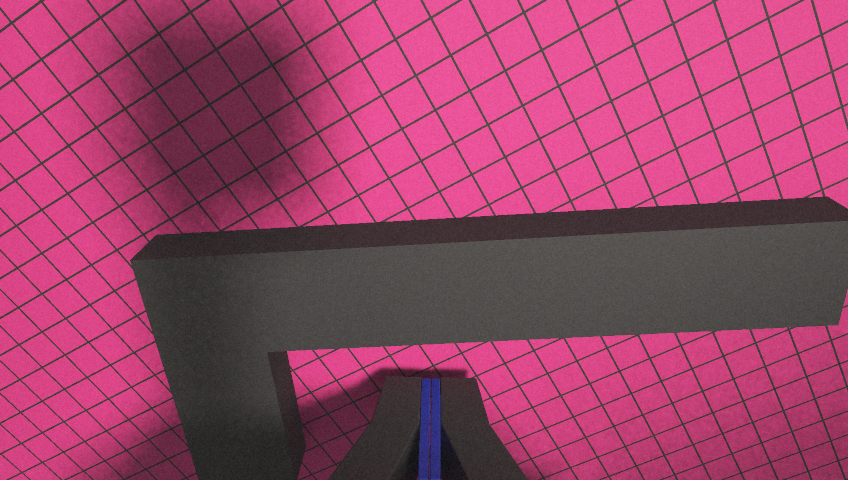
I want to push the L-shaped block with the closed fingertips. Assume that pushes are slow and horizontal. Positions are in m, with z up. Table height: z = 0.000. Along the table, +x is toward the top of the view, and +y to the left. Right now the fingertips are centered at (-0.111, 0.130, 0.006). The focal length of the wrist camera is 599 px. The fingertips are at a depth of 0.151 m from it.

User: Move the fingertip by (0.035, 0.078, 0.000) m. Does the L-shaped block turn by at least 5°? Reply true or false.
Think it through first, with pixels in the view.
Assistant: The push goes from (430, 402) to (91, 276).
In the view, it goes mostly left.
The center of mass is at (428, 308).
The push's line passes below the center of mass.
Pushing left, below the center of mass, turns it clockwise.
Answer: true
